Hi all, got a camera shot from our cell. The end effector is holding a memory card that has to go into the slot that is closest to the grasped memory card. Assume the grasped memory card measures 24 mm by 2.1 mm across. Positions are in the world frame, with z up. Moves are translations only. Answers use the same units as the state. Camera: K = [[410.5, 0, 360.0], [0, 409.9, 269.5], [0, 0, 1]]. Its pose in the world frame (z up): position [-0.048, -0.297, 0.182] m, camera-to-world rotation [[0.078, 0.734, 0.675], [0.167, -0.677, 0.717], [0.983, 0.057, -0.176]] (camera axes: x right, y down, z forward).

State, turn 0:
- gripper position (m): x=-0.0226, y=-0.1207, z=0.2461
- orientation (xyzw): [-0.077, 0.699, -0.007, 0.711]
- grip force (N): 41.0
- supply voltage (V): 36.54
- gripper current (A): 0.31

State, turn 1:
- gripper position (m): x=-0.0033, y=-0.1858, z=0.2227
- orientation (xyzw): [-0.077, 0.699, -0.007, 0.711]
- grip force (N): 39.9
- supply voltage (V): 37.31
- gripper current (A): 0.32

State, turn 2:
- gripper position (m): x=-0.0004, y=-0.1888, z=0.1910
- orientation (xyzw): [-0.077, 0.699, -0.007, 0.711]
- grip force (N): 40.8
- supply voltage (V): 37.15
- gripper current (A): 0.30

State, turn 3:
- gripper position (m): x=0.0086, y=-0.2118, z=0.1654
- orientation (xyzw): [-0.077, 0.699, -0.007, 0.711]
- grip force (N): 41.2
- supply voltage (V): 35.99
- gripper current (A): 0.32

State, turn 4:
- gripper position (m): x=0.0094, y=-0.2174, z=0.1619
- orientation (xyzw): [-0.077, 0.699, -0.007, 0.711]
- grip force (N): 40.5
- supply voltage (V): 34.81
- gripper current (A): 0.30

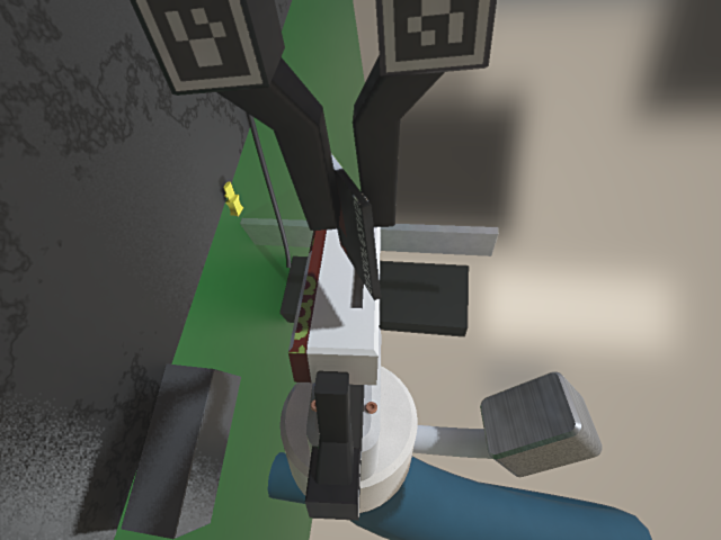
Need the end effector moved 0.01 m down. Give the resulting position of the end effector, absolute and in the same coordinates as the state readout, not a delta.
x=0.0094, y=-0.2174, z=0.1519

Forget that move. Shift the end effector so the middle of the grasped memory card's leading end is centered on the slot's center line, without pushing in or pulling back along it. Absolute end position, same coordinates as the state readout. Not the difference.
x=0.0093, y=-0.2090, z=0.1600
